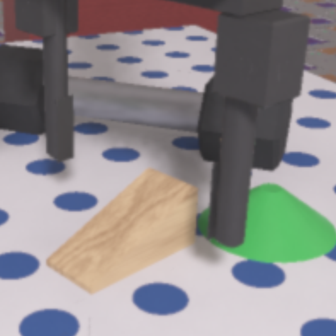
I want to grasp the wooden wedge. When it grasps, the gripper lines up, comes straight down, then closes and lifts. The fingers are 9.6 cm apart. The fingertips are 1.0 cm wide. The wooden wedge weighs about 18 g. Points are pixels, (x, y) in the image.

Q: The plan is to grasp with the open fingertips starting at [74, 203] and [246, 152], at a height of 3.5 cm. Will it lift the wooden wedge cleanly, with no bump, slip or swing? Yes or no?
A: No
